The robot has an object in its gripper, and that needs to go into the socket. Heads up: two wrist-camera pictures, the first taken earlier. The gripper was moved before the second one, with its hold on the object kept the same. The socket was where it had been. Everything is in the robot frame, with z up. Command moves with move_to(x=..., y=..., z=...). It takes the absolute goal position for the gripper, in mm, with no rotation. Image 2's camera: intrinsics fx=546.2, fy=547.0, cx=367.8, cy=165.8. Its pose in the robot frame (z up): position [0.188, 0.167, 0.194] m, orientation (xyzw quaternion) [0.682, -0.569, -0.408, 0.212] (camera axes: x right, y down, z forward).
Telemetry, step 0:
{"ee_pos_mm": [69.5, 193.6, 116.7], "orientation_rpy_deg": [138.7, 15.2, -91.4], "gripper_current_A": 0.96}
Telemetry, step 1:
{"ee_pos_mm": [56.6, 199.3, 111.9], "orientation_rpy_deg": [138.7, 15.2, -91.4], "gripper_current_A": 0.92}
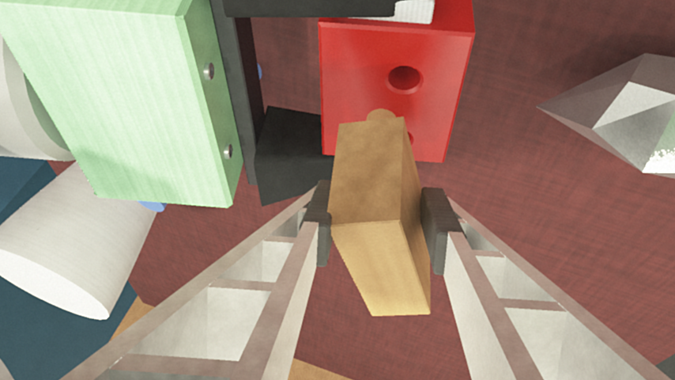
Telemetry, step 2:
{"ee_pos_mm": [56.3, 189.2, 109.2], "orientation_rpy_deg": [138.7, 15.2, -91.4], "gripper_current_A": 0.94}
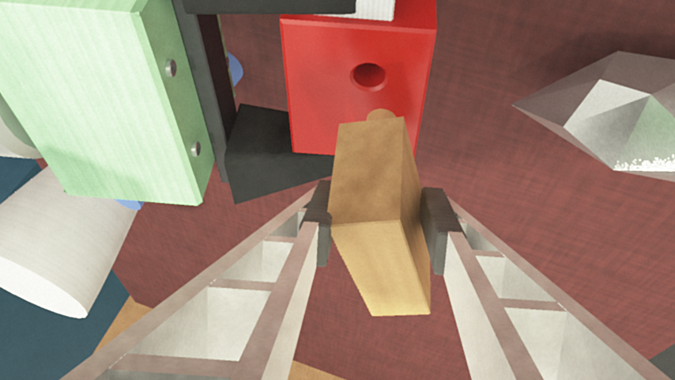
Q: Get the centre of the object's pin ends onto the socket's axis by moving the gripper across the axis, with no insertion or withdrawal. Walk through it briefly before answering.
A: Now at [56.3, 189.2, 109.2]
Move by [4.1, 7.7, 2.0]
x: 56.3 + 4.1 = 60.4
y: 189.2 + 7.7 = 196.9
z: 109.2 + 2.0 = 111.2
Final answer: move_to(x=60.4, y=196.9, z=111.2)

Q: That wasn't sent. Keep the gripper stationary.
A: move_to(x=56.3, y=189.2, z=109.2)

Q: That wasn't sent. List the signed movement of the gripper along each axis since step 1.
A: [-0.3, -10.1, -2.7]
